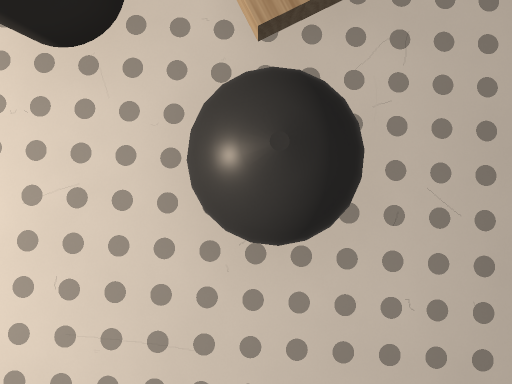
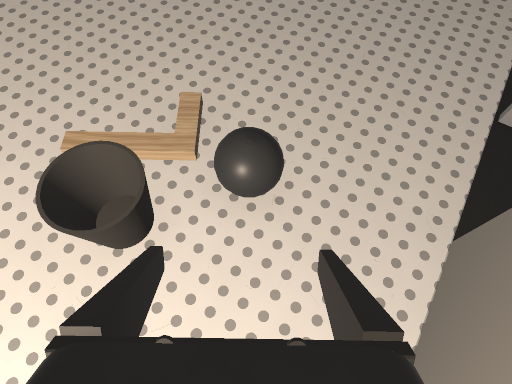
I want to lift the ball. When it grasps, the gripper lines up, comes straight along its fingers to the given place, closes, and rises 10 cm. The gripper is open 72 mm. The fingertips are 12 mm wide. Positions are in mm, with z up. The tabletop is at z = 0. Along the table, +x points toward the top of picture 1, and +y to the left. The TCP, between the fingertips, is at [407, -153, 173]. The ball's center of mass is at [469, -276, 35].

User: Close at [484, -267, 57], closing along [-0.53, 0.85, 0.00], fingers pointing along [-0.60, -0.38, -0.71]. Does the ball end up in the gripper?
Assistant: No.
